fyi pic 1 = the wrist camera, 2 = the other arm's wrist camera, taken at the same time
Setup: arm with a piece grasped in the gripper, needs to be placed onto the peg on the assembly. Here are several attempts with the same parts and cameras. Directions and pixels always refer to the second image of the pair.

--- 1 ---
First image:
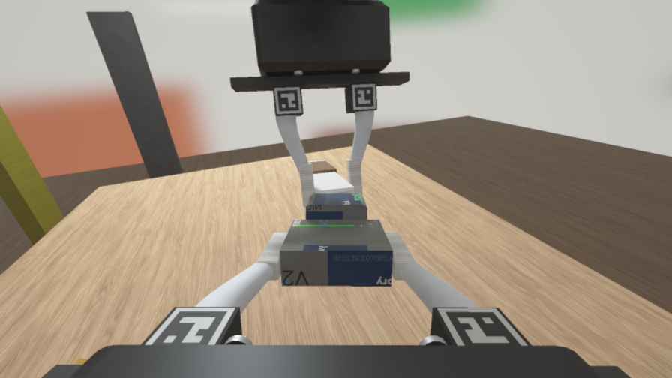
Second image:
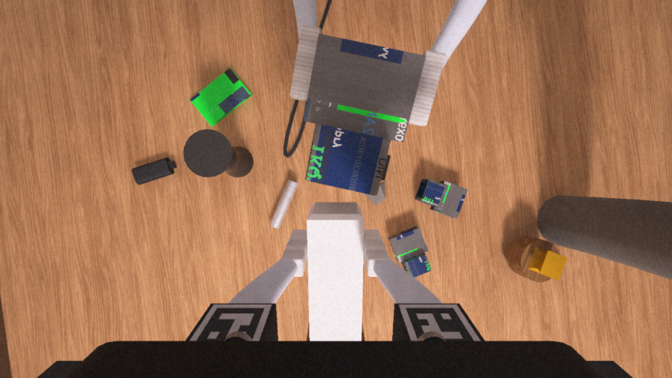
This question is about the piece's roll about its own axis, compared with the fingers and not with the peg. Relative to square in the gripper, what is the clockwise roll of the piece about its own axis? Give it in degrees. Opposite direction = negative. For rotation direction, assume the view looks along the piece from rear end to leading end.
0

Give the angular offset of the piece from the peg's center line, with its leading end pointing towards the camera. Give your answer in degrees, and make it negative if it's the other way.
0

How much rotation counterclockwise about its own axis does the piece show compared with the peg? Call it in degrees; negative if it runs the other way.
-4

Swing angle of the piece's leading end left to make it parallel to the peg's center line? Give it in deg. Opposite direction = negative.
-12

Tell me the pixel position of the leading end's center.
(342,181)

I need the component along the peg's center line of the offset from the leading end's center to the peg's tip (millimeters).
12.0

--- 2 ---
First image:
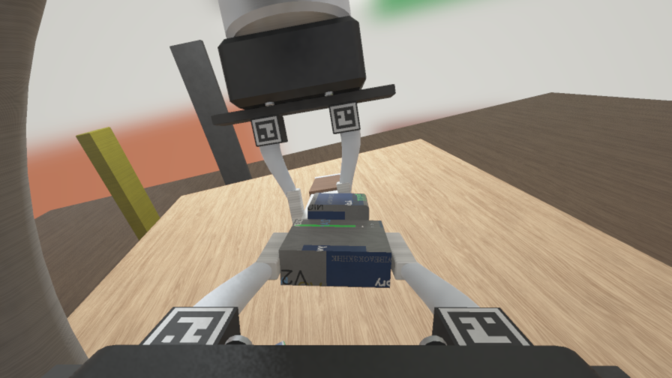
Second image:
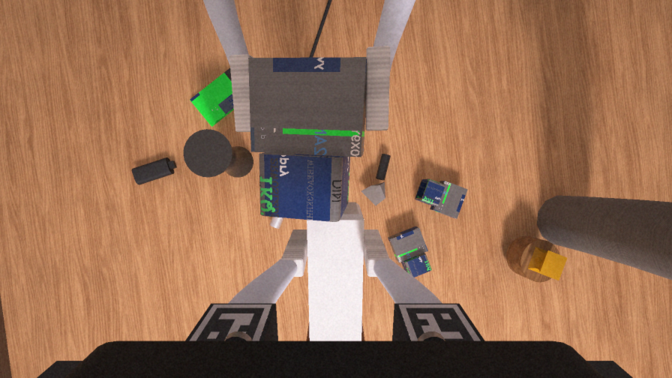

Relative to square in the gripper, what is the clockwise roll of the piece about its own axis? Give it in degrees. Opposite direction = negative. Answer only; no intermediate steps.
0

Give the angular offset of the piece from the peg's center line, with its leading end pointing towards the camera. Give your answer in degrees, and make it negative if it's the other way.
0

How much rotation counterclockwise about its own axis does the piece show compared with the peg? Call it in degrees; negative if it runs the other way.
-9

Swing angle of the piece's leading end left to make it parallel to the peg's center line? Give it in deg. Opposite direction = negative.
-2

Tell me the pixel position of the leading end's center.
(308,208)

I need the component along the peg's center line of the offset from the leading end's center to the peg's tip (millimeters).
2.7

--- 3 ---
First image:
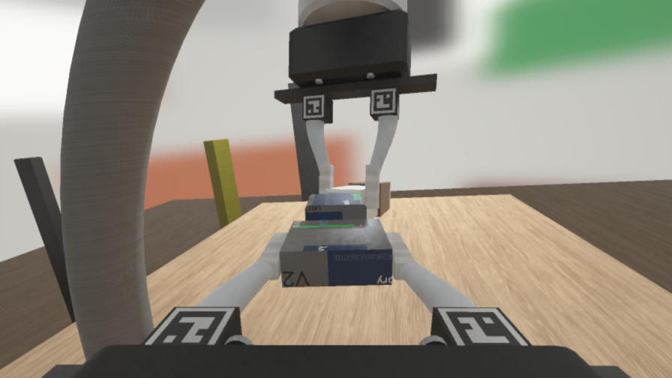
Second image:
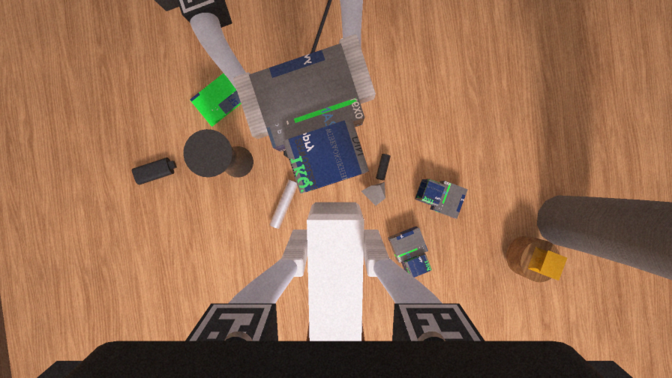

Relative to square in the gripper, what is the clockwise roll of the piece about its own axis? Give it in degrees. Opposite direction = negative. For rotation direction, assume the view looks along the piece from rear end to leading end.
-2

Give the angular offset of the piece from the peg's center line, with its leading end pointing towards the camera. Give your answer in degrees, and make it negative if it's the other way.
+11

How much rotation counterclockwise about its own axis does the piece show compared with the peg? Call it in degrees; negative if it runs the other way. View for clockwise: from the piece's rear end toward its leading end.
0

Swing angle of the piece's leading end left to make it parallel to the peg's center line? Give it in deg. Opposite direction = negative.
+18

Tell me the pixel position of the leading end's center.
(335,182)

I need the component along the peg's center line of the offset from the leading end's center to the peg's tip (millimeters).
11.2

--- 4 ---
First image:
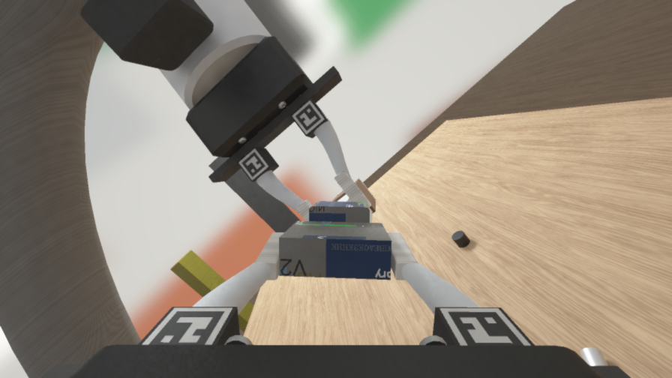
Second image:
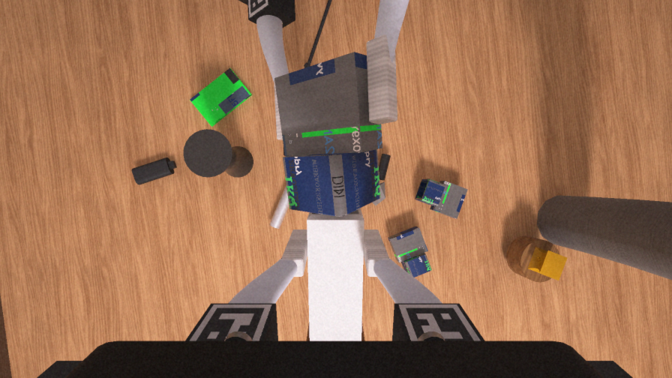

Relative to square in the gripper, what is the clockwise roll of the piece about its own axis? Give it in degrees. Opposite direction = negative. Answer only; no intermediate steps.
+1

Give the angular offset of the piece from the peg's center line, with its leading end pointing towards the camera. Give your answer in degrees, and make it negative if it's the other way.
0

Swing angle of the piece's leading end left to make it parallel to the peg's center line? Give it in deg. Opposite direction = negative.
+6

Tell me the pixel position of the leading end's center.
(335,203)

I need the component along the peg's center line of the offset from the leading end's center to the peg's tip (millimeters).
2.7

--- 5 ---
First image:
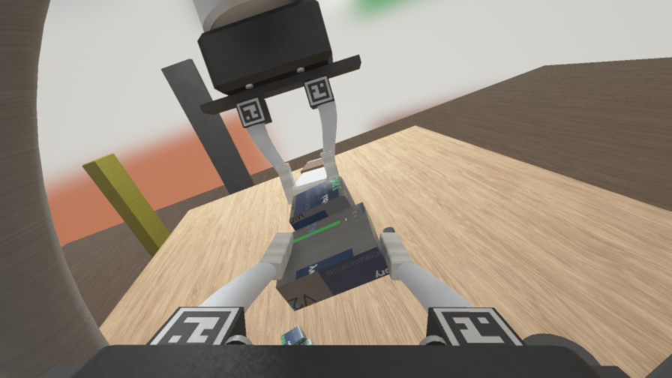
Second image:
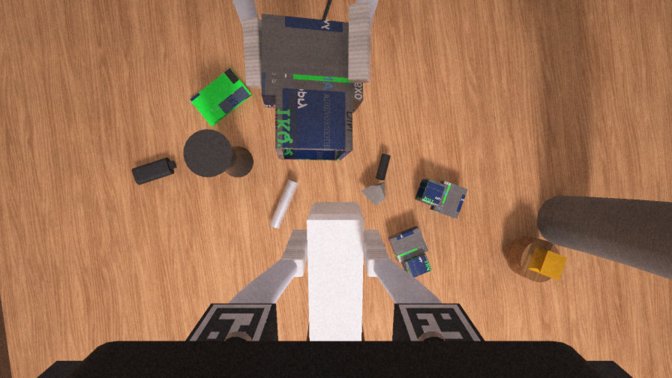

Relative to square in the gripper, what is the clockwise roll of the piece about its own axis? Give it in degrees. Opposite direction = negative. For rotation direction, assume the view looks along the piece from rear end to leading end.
-25

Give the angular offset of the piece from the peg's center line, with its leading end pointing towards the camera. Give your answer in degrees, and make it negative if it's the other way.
+14

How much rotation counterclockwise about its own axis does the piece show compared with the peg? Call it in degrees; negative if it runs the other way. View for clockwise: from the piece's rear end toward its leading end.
+9

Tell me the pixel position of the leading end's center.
(312,155)

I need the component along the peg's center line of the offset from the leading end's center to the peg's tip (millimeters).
24.7
